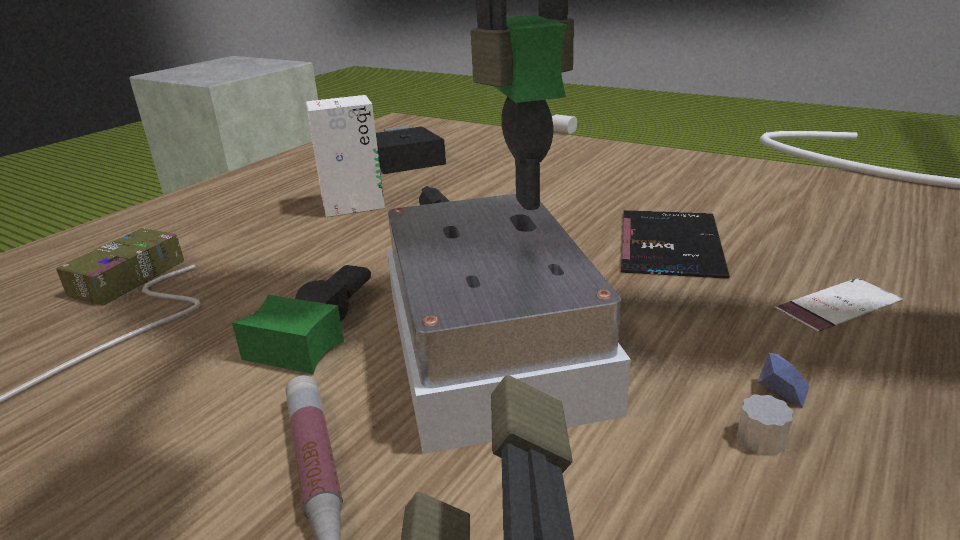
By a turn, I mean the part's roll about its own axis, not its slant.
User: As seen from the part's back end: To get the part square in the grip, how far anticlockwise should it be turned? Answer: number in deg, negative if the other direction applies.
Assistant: 28
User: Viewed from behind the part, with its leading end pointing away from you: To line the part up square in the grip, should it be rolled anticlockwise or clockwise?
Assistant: Anticlockwise
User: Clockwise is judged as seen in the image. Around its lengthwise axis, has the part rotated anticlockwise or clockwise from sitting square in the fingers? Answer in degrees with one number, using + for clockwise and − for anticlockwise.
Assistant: 28
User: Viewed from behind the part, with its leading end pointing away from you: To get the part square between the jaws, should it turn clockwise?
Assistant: No
